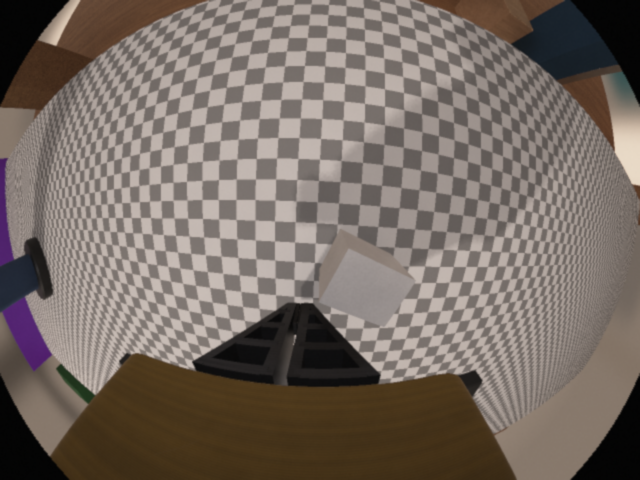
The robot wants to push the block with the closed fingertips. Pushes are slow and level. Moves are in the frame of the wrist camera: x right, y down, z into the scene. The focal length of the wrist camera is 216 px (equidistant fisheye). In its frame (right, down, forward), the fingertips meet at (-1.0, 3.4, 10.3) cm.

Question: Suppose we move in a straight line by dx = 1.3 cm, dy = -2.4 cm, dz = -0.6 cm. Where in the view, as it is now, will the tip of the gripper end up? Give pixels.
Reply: (326, 261)

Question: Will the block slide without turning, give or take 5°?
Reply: No

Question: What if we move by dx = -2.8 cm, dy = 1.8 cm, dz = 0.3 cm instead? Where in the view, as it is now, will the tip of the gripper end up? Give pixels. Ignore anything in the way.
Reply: (251, 334)
